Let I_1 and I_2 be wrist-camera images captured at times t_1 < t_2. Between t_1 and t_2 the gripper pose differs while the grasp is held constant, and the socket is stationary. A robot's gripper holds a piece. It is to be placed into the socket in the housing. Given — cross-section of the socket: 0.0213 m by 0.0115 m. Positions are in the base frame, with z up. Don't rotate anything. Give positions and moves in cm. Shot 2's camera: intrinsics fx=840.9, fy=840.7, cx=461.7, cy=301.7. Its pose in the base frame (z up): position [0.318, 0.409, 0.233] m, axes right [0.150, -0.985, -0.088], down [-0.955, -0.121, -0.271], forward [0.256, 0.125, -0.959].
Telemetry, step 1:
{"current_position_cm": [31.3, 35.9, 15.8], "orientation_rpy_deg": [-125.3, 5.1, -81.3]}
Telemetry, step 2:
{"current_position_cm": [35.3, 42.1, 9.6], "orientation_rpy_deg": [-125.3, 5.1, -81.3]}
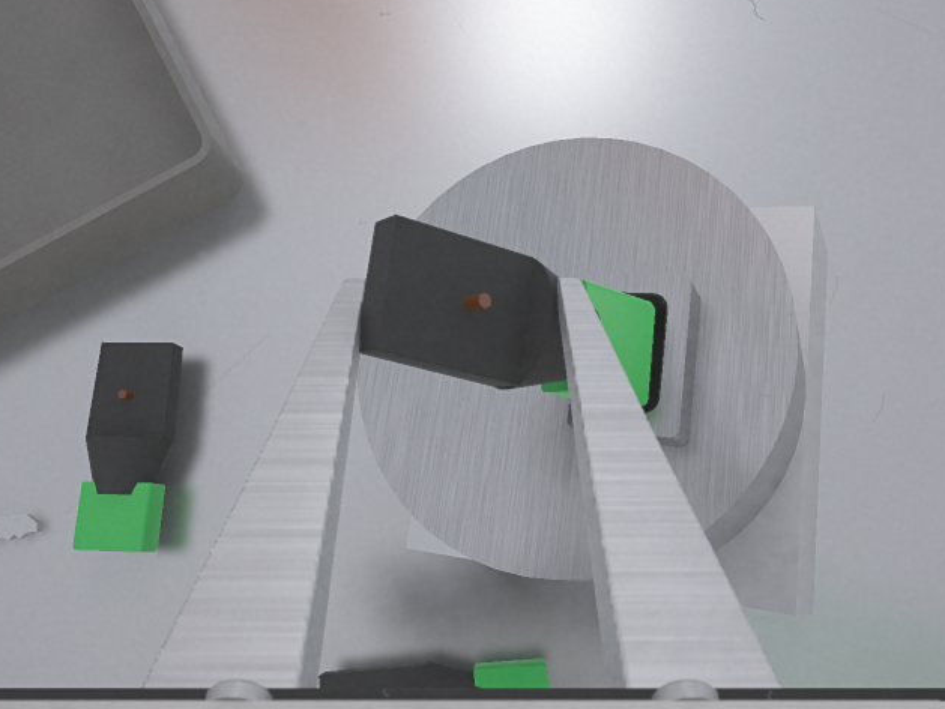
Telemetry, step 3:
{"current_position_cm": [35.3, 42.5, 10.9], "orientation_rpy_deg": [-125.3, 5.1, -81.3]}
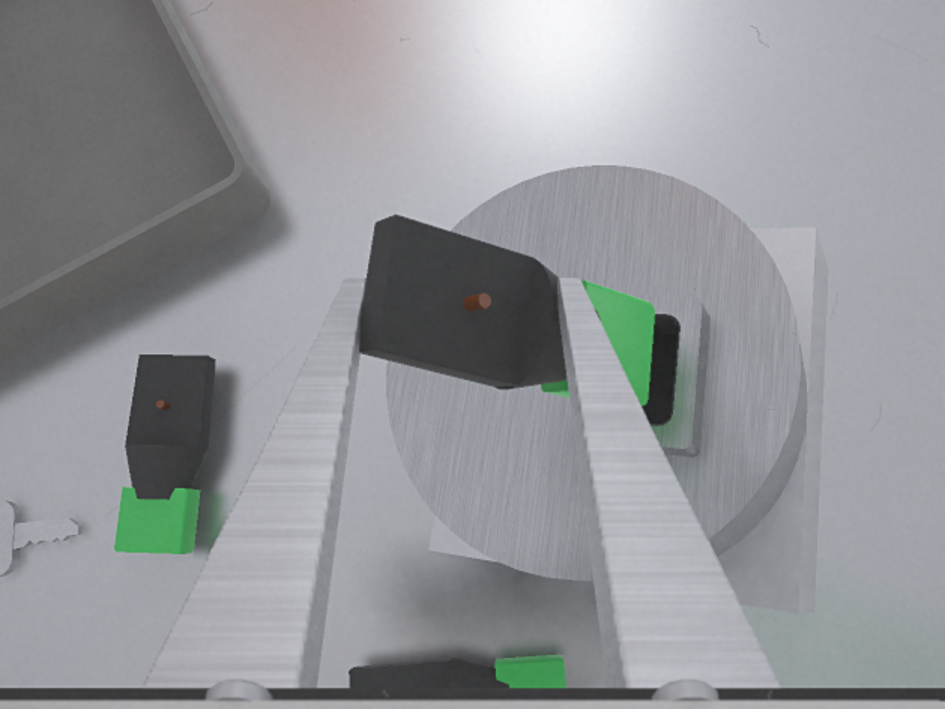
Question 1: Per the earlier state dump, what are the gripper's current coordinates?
[35.3, 42.5, 10.9]

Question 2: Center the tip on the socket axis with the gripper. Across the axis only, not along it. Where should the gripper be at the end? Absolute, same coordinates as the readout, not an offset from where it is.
[35.5, 42.7, 10.8]

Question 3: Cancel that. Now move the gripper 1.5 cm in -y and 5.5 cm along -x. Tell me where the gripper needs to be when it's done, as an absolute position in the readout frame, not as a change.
[29.8, 41.0, 10.9]

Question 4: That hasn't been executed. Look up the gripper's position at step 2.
[35.3, 42.1, 9.6]
